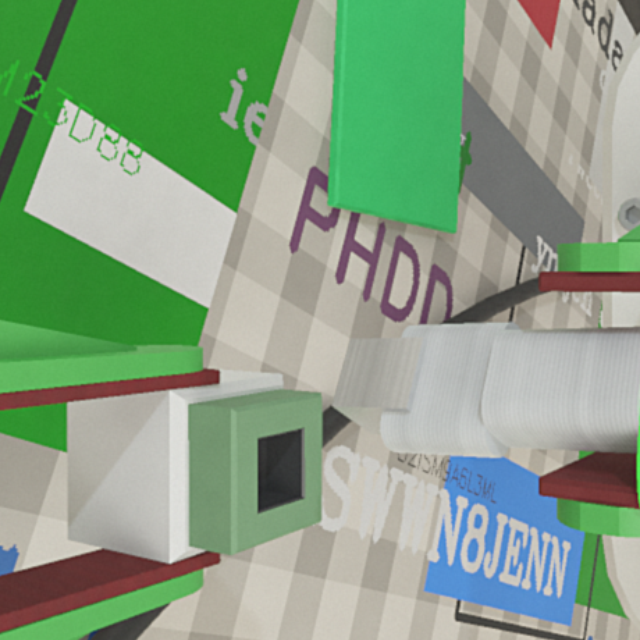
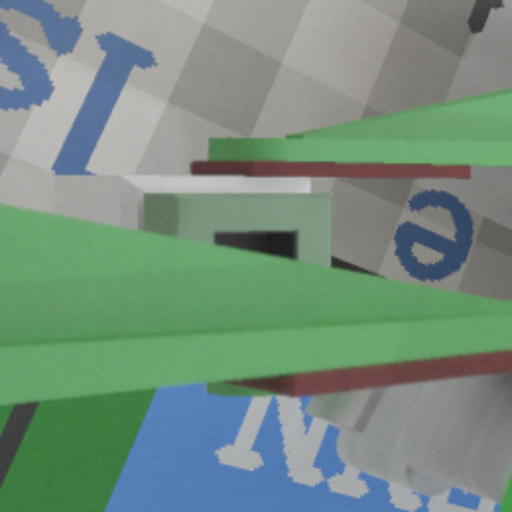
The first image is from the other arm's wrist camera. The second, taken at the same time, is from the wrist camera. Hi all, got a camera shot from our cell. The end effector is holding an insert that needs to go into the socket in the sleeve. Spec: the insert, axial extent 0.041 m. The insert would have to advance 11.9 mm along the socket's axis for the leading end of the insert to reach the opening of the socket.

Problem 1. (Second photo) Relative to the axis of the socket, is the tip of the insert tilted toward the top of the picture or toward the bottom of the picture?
Up

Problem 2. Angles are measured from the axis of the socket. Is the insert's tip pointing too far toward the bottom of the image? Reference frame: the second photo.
No

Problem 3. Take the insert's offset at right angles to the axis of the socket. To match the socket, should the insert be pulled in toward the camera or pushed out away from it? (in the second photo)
Pulled in

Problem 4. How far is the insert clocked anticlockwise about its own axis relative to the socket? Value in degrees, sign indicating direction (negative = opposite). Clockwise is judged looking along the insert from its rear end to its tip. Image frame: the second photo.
-30

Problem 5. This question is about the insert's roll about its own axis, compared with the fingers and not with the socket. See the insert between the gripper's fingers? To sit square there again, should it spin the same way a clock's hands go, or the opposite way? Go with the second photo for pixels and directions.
It should spin the opposite way to a clock's hands, by 30°.

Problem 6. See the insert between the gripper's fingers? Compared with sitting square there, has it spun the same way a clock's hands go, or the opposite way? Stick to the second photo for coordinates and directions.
It has spun the same way as a clock's hands, by 30°.
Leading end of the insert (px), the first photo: (358, 387)
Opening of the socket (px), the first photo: (281, 469)
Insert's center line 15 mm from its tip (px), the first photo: (500, 388)
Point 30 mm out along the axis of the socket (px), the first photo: (547, 507)
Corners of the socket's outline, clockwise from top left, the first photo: (258, 439), (303, 429), (303, 496), (258, 511)
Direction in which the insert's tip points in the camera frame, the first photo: [-0.85, 0.05, 0.52]
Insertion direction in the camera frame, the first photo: [-0.85, 0.00, 0.52]
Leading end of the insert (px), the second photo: (354, 390)
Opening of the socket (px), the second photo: (256, 273)
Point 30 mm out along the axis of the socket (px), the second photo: (443, 293)
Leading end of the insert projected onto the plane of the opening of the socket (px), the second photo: (287, 376)
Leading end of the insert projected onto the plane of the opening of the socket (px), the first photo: (263, 379)

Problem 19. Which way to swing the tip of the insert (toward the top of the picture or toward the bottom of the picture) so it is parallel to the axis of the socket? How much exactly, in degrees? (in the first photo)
3° up

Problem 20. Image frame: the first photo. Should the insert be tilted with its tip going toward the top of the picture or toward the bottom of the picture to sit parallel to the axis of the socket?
Up
